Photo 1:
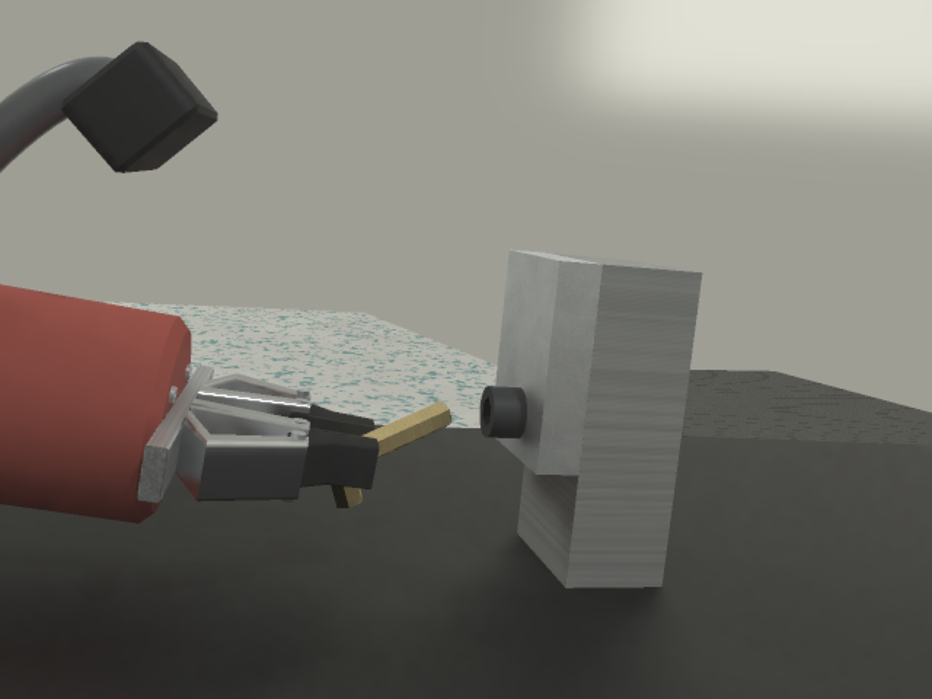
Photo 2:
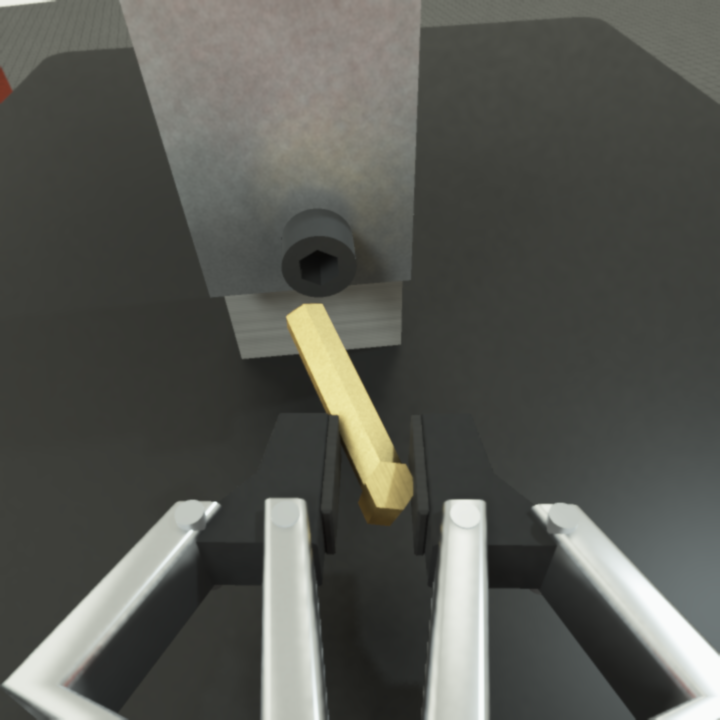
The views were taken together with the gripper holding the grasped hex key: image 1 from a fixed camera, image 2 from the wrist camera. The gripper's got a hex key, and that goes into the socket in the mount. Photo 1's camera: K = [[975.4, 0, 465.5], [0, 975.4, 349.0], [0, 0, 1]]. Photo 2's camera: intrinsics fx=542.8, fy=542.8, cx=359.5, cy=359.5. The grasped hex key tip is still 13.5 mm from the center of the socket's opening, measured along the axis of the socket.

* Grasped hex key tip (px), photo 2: [303, 313]
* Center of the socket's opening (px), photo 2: [319, 268]
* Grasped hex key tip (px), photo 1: [445, 413]
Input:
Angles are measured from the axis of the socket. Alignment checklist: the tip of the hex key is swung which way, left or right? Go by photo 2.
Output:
left
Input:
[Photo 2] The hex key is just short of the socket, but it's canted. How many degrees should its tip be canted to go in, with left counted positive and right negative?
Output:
-21°
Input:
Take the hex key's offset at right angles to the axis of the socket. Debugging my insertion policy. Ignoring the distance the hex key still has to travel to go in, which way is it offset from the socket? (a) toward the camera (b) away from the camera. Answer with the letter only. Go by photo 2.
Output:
b
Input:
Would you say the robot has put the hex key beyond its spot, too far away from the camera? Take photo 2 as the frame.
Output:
Yes
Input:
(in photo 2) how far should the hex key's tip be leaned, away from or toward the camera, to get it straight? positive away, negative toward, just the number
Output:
+19°
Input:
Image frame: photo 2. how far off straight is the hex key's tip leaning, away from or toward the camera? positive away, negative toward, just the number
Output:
-19°
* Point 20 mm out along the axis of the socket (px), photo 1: [429, 409]
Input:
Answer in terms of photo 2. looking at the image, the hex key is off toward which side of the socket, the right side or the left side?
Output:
the left side
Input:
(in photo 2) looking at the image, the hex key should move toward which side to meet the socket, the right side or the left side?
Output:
the right side
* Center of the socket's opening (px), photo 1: [486, 411]
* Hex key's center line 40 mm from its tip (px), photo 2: [383, 480]
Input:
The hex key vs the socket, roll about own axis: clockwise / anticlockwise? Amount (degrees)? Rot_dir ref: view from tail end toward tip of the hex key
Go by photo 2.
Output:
Clockwise, 1 deg
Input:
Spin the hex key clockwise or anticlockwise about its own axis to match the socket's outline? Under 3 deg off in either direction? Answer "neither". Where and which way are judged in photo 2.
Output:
neither
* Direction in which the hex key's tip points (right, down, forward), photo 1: [0.80, -0.33, 0.50]
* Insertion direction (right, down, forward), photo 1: [0.96, 0.05, 0.26]
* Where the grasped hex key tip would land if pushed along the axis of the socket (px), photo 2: [302, 276]
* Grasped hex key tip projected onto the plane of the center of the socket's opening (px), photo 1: [482, 414]
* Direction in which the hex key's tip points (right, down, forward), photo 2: [-0.42, -0.83, 0.36]
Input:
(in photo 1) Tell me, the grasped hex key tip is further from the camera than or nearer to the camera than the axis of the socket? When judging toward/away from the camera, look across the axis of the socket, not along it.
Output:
Further
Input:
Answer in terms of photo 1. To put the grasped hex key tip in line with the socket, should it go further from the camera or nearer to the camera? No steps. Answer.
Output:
Nearer
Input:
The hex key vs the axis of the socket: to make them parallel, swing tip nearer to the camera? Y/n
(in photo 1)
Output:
Yes
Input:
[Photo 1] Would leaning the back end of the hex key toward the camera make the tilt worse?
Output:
Yes
